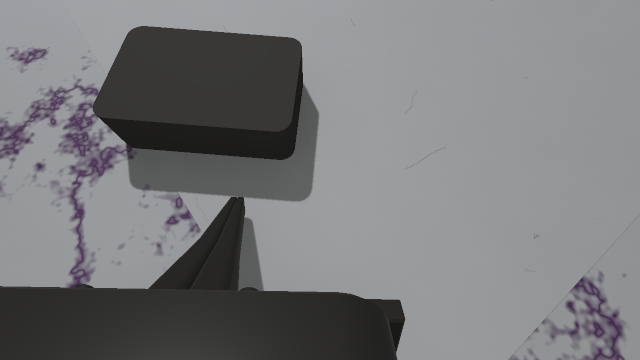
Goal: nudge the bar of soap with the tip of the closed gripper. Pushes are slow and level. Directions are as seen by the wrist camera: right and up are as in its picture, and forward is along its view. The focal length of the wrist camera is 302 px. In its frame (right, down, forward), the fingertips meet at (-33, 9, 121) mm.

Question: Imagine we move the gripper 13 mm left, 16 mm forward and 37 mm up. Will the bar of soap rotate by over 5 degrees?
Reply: No.

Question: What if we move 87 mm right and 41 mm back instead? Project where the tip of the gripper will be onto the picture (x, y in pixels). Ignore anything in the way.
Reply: (525, 215)
